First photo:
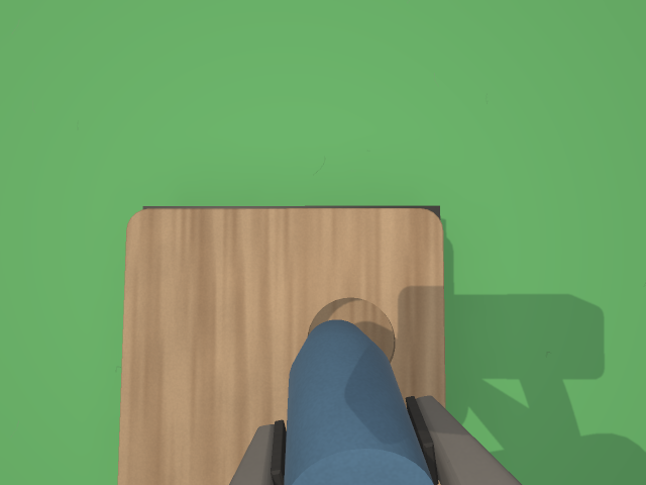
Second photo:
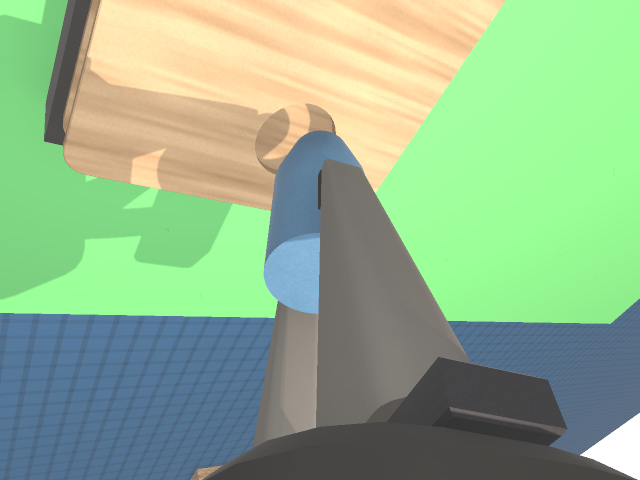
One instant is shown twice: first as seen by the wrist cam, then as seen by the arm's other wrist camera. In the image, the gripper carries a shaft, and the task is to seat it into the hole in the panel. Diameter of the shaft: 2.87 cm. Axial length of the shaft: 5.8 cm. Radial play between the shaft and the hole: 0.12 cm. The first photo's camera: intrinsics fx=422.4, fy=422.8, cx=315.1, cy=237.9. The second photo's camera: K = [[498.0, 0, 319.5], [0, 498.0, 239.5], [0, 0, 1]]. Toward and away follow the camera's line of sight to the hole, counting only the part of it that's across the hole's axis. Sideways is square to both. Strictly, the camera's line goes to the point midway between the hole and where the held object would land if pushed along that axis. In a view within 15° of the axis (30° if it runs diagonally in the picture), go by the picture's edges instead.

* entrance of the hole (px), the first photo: [351, 341]
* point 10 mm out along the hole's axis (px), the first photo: [351, 347]
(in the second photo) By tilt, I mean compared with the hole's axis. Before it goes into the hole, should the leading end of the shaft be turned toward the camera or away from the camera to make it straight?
toward
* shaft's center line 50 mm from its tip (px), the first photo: [355, 477]
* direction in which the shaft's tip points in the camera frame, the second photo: [0.00, -0.65, 0.76]
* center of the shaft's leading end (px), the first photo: [335, 347]
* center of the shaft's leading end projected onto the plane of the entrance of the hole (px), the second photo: [305, 130]
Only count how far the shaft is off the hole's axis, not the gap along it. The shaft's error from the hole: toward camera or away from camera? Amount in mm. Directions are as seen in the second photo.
Toward camera, 2.3 mm.
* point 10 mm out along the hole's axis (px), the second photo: [305, 157]
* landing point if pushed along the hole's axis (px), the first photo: [336, 338]
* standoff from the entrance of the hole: 16.4 mm
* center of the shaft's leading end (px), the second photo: [320, 156]
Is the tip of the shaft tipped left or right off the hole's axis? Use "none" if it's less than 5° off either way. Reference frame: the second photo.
right
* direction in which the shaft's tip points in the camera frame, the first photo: [-0.03, -0.28, 0.96]
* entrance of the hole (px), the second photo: [296, 141]
